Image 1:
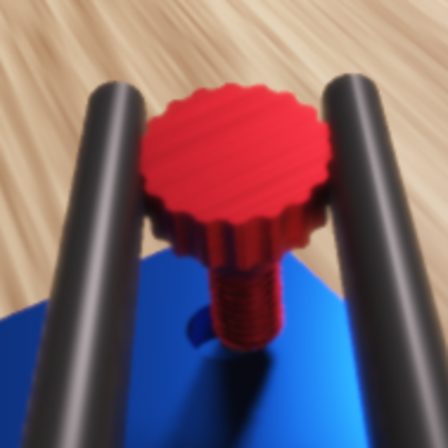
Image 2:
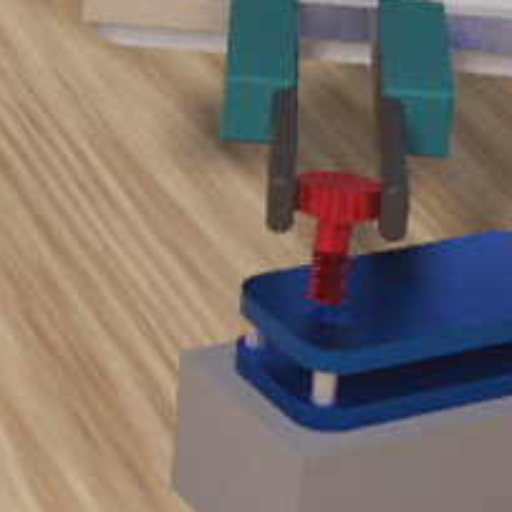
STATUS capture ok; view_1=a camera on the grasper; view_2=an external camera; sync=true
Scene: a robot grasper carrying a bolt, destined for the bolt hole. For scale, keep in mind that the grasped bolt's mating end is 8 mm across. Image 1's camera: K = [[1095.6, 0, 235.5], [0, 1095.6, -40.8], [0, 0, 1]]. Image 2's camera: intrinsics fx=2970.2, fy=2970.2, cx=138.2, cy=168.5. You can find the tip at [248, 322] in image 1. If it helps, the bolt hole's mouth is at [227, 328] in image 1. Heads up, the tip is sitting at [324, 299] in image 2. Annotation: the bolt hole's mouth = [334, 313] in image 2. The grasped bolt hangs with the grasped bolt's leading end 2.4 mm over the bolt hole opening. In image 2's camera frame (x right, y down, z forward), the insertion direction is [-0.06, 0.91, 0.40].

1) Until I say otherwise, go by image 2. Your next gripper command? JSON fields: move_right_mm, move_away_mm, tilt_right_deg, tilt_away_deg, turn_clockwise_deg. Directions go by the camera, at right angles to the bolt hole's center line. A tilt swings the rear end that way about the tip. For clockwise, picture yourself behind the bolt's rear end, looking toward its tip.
{"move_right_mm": 2.4, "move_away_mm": -1.6, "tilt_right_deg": -1, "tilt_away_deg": -10, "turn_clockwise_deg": 0}
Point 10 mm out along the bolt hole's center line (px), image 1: [224, 257]
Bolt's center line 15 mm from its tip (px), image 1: [240, 228]
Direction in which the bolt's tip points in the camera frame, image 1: [0.06, 0.82, 0.56]
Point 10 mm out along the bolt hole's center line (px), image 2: [338, 272]
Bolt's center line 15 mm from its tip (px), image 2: [332, 232]
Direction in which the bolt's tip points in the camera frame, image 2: [-0.10, 0.96, 0.24]
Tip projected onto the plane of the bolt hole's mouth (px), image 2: [323, 309]
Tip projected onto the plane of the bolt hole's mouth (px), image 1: [248, 339]

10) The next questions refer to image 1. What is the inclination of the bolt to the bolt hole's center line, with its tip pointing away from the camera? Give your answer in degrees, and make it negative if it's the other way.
+10

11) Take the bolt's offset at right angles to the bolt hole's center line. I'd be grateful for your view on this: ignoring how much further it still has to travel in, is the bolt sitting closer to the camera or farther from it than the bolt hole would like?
closer
